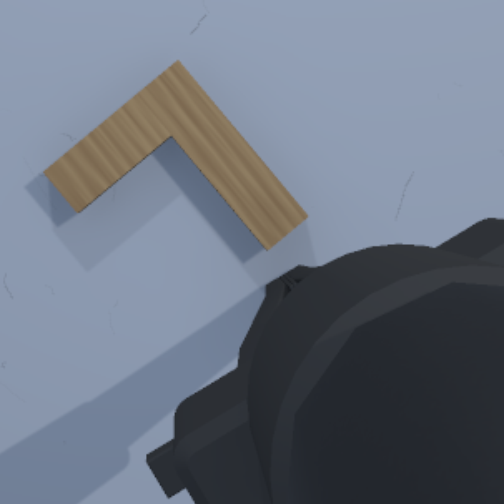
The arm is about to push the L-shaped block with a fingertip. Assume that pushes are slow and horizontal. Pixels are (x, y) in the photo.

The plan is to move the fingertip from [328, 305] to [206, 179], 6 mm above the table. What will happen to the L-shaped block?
It slides along with almost no turn.
